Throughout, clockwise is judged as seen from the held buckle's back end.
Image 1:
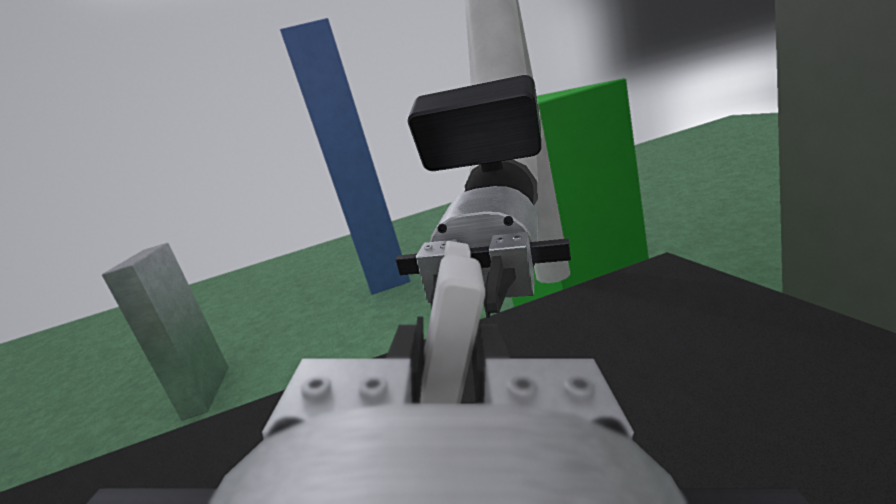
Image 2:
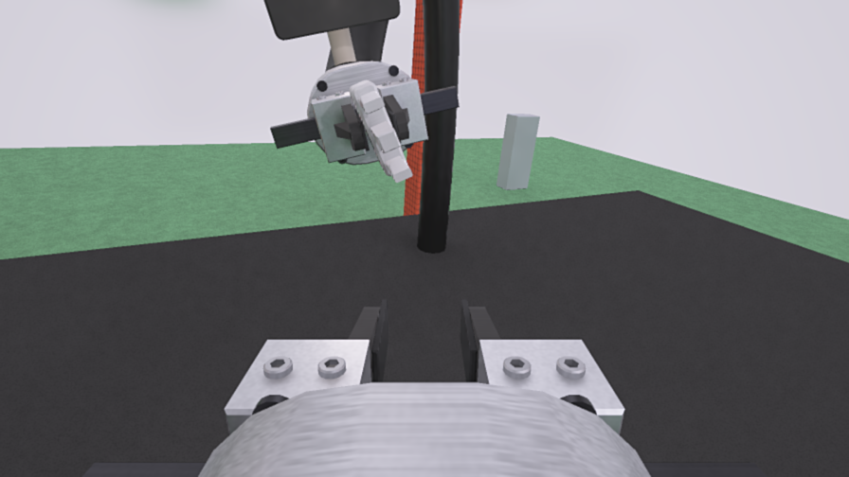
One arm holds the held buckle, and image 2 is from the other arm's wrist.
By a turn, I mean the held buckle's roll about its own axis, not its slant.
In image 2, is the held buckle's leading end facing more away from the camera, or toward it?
toward
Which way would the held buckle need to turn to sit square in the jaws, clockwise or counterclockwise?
counterclockwise
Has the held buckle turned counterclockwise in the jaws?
no
